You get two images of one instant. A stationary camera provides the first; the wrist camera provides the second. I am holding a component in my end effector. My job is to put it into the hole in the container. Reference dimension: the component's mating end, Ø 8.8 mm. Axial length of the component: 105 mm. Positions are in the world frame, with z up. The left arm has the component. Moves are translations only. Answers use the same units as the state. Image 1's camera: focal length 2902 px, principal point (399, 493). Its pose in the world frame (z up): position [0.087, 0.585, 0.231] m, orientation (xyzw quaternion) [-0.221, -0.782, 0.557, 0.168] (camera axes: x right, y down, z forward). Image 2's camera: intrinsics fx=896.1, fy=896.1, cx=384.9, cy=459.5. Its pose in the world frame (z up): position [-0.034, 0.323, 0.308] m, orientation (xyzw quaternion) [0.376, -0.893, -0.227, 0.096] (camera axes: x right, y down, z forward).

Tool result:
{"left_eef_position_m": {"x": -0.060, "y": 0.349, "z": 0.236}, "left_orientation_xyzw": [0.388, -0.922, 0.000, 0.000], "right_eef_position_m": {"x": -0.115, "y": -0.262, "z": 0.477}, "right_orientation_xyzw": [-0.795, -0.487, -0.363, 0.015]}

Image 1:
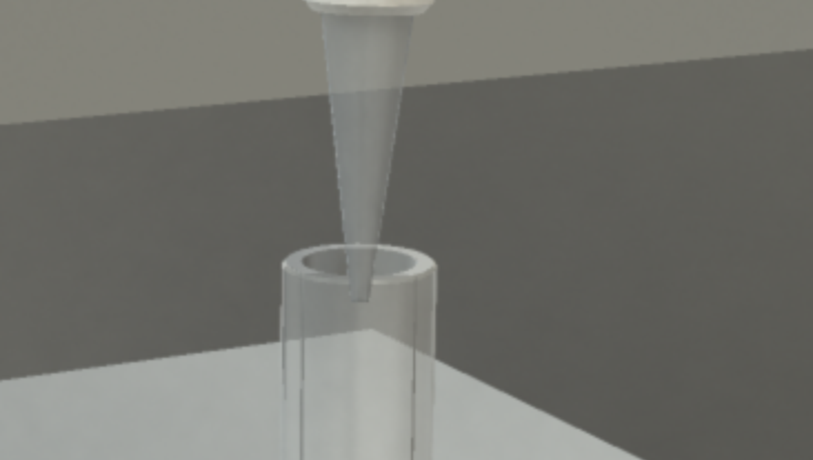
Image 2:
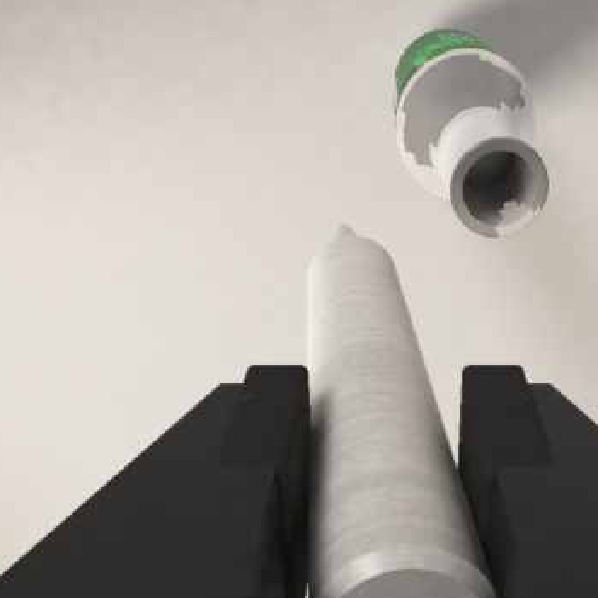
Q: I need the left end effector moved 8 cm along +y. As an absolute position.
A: {"x": -0.060, "y": 0.429, "z": 0.236}
